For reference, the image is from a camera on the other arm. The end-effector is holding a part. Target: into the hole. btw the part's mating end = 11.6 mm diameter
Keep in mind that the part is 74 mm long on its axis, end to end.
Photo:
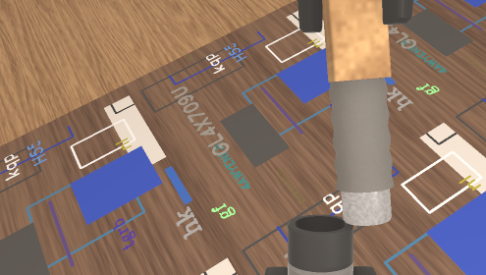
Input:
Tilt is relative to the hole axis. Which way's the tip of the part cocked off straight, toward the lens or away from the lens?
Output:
Toward
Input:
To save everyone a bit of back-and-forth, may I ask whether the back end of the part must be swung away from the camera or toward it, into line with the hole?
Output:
Toward
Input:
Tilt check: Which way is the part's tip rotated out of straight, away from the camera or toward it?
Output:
The tip is rotated 2.1° toward the camera.
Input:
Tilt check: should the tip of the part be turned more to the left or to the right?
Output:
left
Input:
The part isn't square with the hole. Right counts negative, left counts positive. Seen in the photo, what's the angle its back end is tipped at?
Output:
4.5°
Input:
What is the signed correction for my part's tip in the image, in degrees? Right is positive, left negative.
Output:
-4.5°
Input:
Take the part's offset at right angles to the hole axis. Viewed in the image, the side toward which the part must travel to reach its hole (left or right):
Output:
Left
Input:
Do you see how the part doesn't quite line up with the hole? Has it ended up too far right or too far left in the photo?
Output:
It's ended up too far right.
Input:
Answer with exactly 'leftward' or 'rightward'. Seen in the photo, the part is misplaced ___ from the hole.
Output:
rightward
